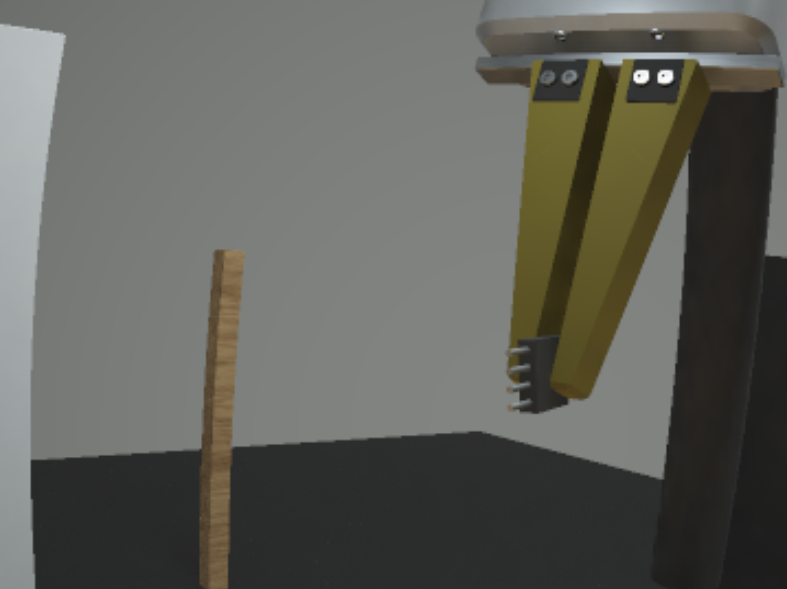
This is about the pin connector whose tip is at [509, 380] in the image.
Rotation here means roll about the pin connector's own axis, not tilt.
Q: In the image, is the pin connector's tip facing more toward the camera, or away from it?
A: Toward

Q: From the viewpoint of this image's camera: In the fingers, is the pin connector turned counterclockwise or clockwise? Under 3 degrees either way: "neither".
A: Counterclockwise

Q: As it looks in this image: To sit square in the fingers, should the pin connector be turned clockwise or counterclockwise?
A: Clockwise
